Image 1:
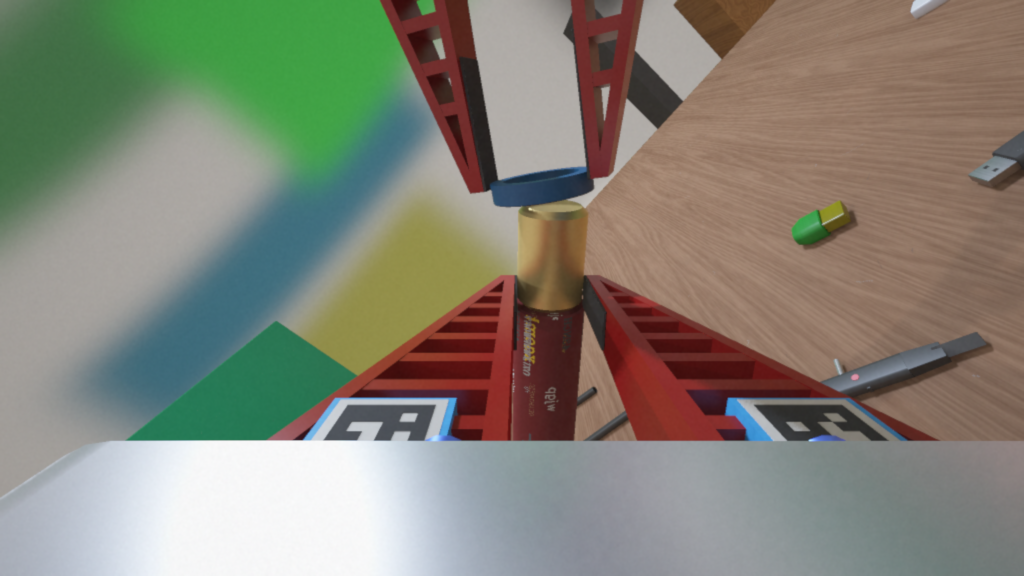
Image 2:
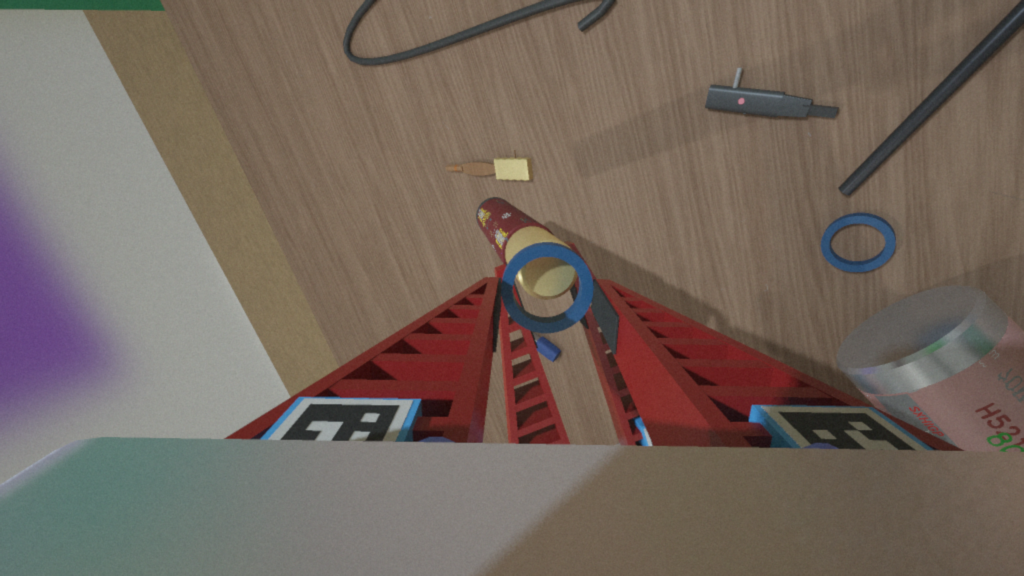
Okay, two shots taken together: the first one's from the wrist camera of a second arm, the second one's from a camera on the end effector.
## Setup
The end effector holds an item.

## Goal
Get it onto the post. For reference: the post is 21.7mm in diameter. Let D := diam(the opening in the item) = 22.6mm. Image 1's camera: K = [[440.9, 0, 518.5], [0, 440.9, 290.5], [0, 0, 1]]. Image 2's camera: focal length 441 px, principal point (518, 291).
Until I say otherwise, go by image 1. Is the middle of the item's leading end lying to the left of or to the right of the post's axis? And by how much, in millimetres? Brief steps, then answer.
Leading end at (543, 196), post at (553, 205)
Gap along the axis ≈ 3.4 mm
Pushed straight on, it lands at (543, 207)
Its miss has a component of 10.2 px to the left
Scale that way ≈ 3.3 px/mm
Offset = 10.2 / 3.3 = 3.1 mm
So: left, 3.1 mm
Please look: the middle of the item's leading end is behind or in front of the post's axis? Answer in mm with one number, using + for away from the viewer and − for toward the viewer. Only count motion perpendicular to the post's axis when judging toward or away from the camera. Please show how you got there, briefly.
Image 1: leading end at (543, 196), post at (553, 205)
Image 2: leading end at (546, 285), post at (550, 271)
Let g be the gap along the axis, d the offset away from image 1's camera, and s the offset to the right in image 1
s ≈ -3.1 mm
In image 1 it looks 2.6 mm out along the axis: 0.98 g + 0.22 d = 2.6
In image 2 it looks 2.3 mm out along the axis: 0.36 g - 0.81 d + 0.47 s = 2.3
Solving: g = 3.4 mm, d = -3.1 mm
So: -3.1
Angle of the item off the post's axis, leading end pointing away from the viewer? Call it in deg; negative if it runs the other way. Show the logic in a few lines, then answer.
Leading end at (543, 196)
10 mm back along its center line: (538, 161)
If it were straight, that would be at (544, 161)
The difference has a component of 0.3 px away from the viewer
At about 0.48 px/mm, that's 0.3 / 0.48 = 0.6 mm
Its rear end leans asin(0.6 / 10) = 3° that way, so its leading end points toward the viewer
So: -3
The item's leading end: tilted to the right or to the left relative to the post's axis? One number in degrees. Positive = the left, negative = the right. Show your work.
Leading end at (543, 196)
10 mm back along its center line: (538, 161)
If it were straight, that would be at (544, 161)
The difference has a component of 6.1 px to the left
At about 3.46 px/mm, that's 6.1 / 3.46 = 1.8 mm
Its rear end leans asin(1.8 / 10) = 10° that way, so its leading end points to the right
So: -10
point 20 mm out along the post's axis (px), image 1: (556, 136)
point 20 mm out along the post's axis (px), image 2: (567, 288)
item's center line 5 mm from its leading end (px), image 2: (547, 289)
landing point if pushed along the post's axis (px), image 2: (543, 282)
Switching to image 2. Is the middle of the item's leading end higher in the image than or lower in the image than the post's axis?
lower
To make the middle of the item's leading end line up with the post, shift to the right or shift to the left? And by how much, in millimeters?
right, 2.2 mm
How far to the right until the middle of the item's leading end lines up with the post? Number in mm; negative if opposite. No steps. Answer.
2.2
